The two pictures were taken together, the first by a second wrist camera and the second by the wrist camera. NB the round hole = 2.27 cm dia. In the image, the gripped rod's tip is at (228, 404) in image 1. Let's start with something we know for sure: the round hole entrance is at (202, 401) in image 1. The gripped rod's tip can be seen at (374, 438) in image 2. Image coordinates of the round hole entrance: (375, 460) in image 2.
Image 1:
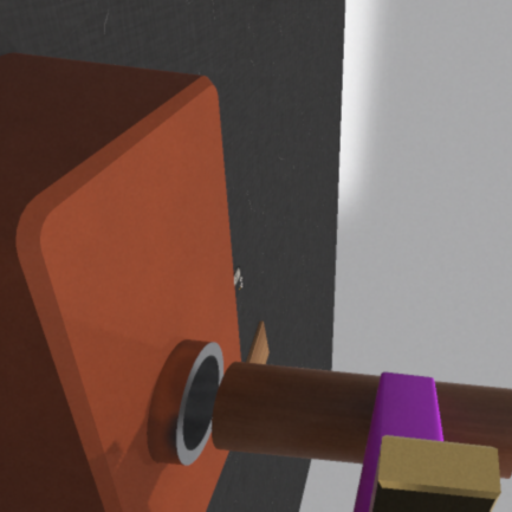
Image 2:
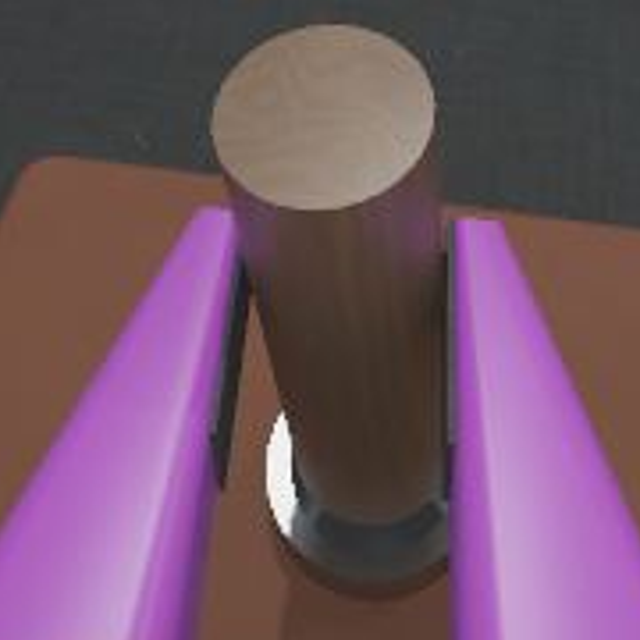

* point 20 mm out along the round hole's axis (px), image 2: (371, 388)
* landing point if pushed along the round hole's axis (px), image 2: (375, 461)
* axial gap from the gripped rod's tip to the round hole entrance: 0.0065 m
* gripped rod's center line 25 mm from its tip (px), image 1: (328, 414)

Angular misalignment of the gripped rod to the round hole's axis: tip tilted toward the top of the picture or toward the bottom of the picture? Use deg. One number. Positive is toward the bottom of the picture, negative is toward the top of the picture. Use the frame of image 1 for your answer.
0
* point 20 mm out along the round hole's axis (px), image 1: (282, 410)
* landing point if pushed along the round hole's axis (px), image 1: (202, 401)

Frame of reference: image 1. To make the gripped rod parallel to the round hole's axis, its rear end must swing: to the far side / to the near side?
far side

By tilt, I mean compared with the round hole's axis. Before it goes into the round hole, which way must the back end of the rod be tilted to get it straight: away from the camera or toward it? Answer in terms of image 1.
The back end must be tilted 3° away from the camera.
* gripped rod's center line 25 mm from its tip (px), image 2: (359, 345)
